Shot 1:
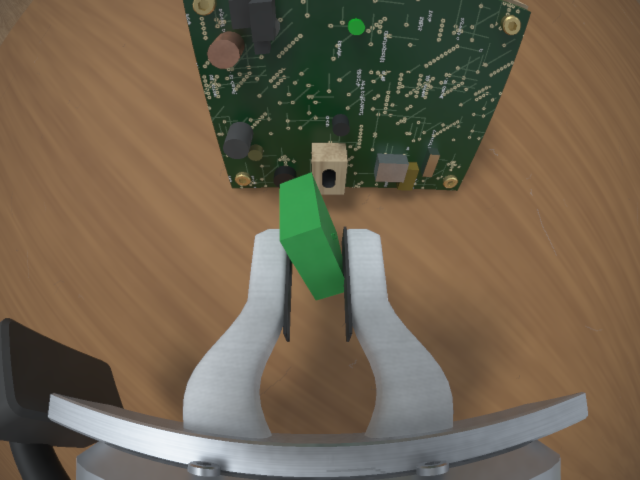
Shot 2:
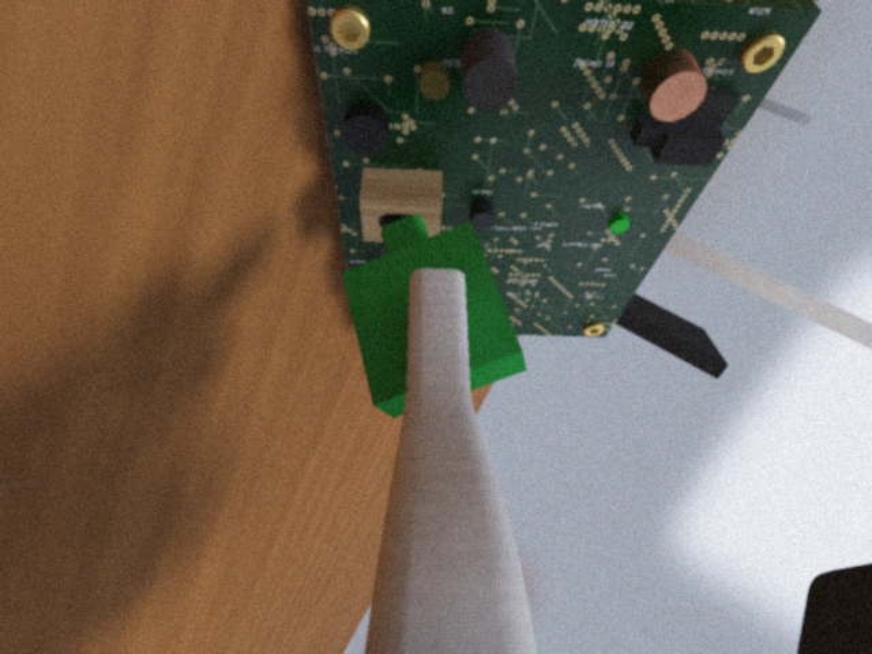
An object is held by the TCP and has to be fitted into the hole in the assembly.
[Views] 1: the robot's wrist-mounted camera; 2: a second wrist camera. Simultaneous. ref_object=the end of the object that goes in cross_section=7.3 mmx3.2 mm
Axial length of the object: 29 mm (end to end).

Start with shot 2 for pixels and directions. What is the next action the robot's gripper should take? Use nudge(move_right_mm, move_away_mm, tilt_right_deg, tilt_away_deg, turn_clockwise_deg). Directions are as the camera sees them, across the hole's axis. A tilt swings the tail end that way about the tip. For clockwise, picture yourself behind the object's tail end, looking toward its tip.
nudge(0.0, 6.1, -16, -5, 19)

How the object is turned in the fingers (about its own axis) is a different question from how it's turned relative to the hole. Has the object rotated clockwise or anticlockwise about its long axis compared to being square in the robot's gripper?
Anticlockwise

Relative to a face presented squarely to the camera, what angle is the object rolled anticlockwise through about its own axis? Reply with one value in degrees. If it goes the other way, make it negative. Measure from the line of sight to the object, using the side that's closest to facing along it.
6.8
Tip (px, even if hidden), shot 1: (308, 194)
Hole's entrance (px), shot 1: (328, 178)
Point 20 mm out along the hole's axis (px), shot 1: (330, 233)
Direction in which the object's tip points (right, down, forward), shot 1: [-0.10, -0.65, 0.75]
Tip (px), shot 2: (401, 225)
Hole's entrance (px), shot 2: (401, 222)
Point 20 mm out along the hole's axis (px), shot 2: (397, 312)
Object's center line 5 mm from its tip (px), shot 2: (409, 249)
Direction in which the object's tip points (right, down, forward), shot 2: [-0.28, -0.86, 0.43]
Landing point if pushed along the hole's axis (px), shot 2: (402, 196)
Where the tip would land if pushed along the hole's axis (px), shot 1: (308, 178)

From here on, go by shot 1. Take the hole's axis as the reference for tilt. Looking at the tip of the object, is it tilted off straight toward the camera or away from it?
Away

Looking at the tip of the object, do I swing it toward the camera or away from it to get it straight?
Toward
